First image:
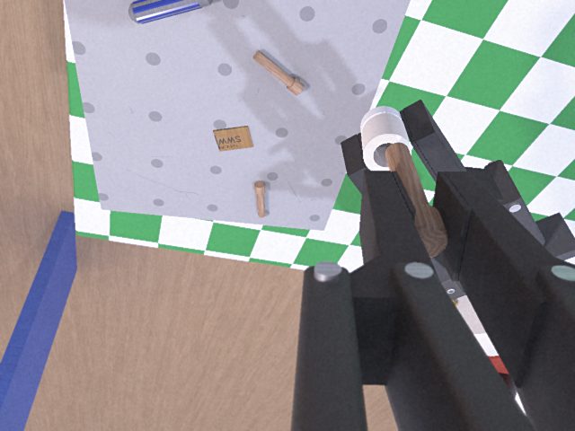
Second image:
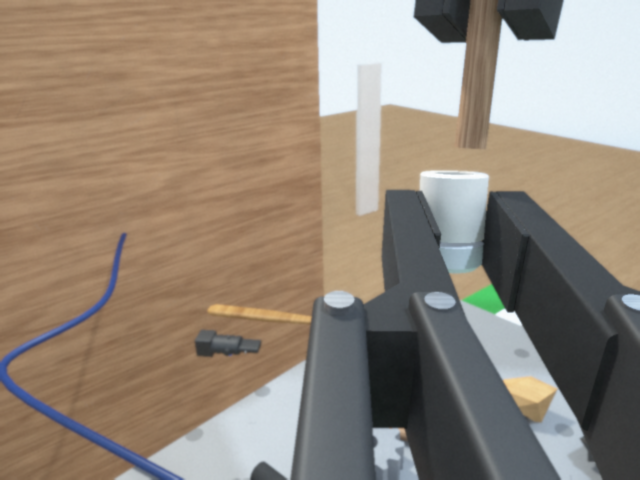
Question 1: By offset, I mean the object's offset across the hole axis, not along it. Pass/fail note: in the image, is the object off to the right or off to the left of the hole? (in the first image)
Off to the right
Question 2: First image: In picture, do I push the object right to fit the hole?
No
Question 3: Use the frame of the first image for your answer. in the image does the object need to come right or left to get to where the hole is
left
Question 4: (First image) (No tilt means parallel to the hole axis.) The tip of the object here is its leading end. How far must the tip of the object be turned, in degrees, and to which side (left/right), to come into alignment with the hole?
3 degrees, right
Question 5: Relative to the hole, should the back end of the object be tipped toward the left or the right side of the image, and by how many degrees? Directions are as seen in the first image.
Toward the left side, 3 degrees
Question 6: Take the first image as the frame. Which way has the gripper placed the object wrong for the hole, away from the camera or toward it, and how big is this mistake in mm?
Toward the camera, 3.9 mm.
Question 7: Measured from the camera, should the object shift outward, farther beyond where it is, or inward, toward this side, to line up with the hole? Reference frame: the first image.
Outward
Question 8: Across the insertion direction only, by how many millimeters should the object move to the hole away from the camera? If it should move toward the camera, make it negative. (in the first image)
+3.9 mm
